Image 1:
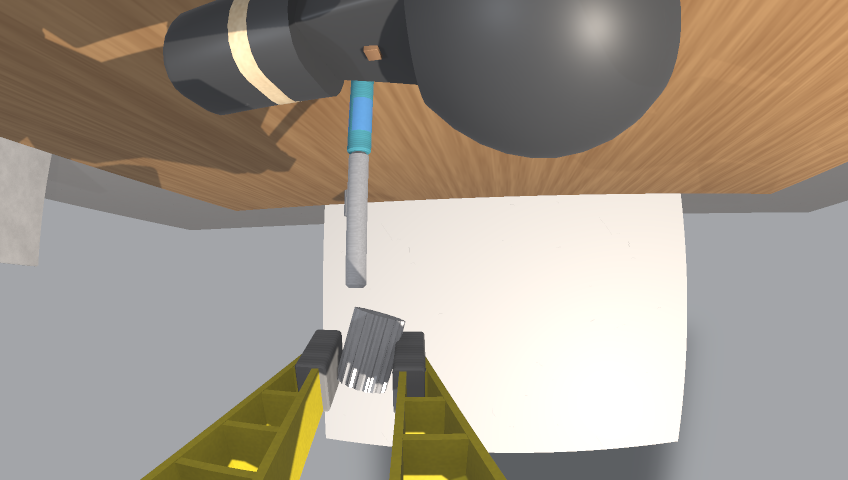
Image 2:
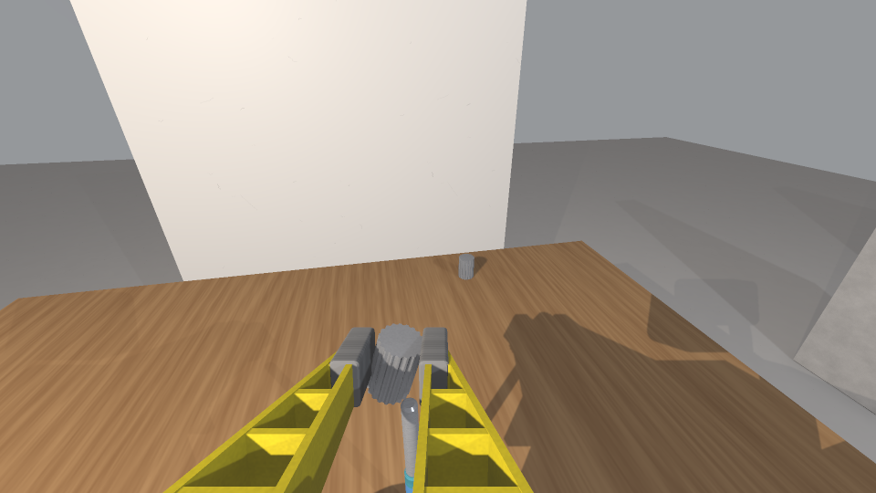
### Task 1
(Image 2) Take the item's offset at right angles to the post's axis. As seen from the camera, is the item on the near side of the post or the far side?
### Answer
far

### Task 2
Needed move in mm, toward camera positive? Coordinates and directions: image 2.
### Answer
2.3 mm

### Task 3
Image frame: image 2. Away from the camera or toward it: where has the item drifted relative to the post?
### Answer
Away from it

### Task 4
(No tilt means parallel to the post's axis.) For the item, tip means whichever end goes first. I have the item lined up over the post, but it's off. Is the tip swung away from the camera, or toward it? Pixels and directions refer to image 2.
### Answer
Away from the camera.

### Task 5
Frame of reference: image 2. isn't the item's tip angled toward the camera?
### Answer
no

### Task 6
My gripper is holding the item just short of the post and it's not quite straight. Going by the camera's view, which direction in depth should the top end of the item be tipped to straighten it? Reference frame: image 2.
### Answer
Away from the camera

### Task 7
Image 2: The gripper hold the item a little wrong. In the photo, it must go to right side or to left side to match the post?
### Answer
Right side

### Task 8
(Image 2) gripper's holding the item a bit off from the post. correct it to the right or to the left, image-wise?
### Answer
to the right

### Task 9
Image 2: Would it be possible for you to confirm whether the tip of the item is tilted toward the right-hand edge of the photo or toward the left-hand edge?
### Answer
It is tilted toward the left-hand edge.

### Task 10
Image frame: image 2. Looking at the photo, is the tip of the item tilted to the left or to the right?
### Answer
To the left.
